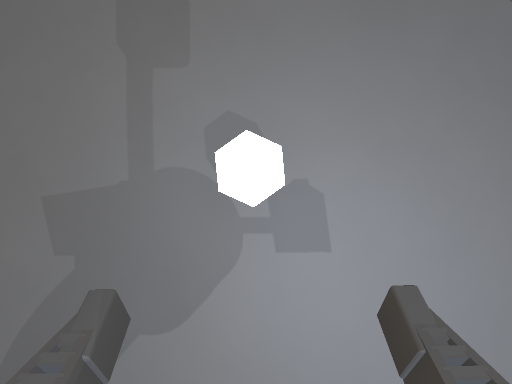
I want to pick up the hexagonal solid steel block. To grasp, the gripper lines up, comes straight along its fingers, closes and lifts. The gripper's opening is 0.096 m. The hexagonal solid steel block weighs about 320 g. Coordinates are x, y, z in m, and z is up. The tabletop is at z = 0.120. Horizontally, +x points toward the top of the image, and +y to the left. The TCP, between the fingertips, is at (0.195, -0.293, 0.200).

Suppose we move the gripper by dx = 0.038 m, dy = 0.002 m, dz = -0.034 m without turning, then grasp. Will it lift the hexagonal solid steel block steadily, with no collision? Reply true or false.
false
